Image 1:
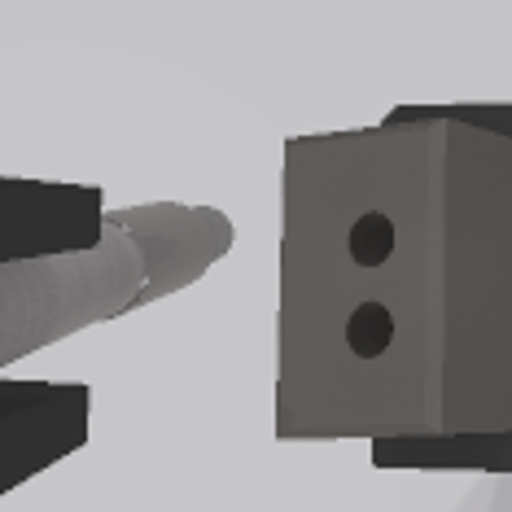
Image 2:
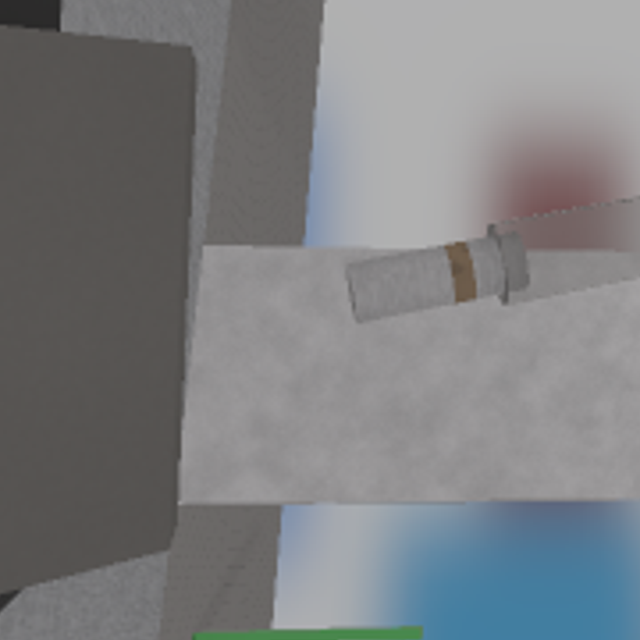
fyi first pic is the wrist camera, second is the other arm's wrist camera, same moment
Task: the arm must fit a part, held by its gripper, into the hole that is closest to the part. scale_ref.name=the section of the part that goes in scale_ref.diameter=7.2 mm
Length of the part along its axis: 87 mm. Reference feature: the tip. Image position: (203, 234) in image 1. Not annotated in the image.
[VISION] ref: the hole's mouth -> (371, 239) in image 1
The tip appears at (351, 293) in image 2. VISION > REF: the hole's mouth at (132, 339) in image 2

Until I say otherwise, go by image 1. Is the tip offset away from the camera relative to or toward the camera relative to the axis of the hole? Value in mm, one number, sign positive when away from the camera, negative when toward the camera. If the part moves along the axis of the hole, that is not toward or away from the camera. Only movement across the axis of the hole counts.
2.8
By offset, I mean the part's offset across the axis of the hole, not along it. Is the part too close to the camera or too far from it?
Too far
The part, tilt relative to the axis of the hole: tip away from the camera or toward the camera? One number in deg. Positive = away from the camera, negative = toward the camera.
33
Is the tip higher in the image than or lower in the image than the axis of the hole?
Lower
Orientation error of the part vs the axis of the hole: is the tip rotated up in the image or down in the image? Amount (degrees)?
Up, 6 degrees
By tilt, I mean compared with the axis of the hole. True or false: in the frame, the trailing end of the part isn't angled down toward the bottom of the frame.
False
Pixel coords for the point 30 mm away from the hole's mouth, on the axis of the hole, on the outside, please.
(211, 213)
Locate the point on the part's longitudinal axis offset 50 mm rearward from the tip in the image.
(68, 276)
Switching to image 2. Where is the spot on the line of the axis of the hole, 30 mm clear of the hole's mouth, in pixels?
(383, 313)
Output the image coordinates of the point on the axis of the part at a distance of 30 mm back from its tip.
(593, 246)
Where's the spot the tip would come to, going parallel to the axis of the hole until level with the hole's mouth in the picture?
(116, 313)
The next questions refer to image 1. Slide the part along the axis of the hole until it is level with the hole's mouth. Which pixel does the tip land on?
(352, 255)
